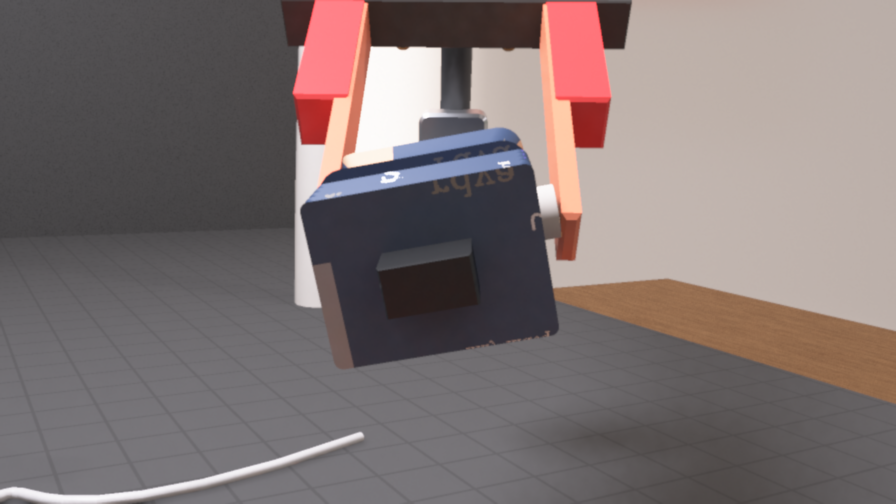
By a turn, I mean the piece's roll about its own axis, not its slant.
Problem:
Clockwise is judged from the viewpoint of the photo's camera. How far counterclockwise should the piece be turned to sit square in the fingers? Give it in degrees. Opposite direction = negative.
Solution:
-11
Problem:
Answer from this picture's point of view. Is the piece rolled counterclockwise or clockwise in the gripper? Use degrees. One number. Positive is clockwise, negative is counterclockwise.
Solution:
-11
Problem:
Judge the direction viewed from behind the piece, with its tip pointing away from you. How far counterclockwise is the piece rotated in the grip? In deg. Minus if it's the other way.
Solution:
-11
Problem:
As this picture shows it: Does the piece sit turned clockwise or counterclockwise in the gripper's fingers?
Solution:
Counterclockwise
